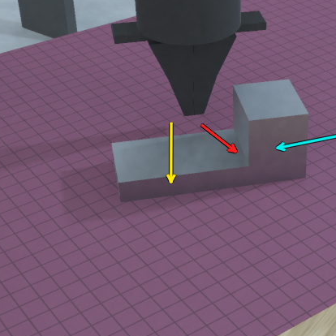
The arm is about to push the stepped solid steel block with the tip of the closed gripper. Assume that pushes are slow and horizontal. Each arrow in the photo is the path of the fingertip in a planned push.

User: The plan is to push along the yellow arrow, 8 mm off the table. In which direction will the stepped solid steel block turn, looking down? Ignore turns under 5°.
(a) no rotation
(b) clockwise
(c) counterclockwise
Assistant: c
